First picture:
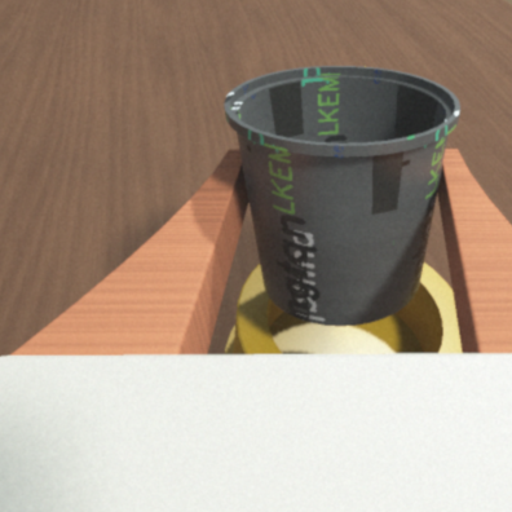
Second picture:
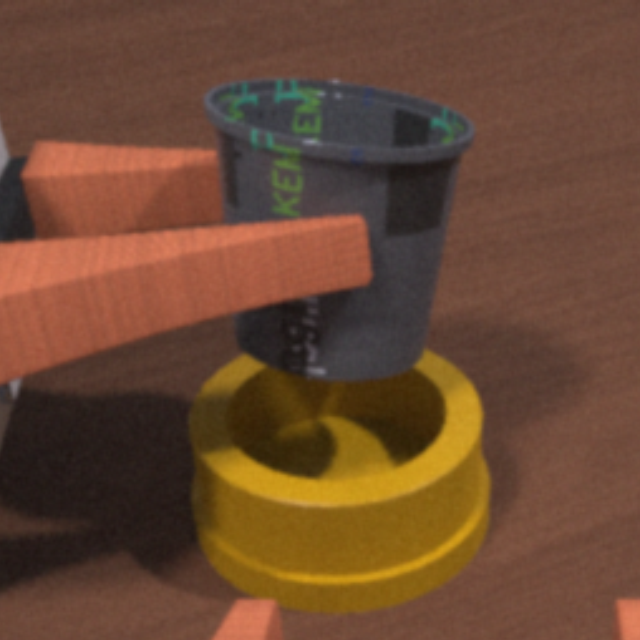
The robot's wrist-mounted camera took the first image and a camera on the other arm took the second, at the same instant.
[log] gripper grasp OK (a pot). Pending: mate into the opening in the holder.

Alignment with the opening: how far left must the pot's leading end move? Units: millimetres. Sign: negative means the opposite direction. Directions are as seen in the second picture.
-0.2

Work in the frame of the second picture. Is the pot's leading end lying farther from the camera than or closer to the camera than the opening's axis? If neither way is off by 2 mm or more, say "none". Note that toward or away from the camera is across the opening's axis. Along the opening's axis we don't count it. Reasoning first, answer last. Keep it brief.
The second picture: lower end at (330, 340), opening at (337, 411)
The first picture: lower end at (342, 271), opening at (357, 312)
Let g be the gap along the axis, d the offset away from the second picture's camera, and s the offset to the right in the second picture
s ≈ -0.2 mm
In the second picture it looks 13.5 mm out along the axis: 0.81 g + 0.58 d = 13.5
In the first picture it looks -5.6 mm across the axis (right is positive): -0.99 d - 0.11 s = -5.6
Solving: g = 12.6 mm, d = 5.7 mm
Answer: Farther

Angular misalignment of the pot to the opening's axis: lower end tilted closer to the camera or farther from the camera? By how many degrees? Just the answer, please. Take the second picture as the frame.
Closer, 10 deg
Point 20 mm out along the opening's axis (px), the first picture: (372, 251)
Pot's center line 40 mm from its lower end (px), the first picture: (343, 108)
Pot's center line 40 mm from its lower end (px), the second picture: (341, 125)
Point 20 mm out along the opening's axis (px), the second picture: (330, 322)
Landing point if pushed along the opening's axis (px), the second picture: (334, 394)
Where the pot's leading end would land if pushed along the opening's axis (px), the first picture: (334, 309)

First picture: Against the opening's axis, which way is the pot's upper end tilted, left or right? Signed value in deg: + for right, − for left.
-10

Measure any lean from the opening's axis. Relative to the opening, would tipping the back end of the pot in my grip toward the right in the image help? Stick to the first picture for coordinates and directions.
Yes

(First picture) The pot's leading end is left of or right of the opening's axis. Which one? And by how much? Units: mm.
Left, 5.6 mm

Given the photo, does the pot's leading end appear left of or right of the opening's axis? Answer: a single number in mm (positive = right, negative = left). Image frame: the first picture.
-5.6

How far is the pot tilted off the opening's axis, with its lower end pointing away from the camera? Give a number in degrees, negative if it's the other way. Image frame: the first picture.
-6
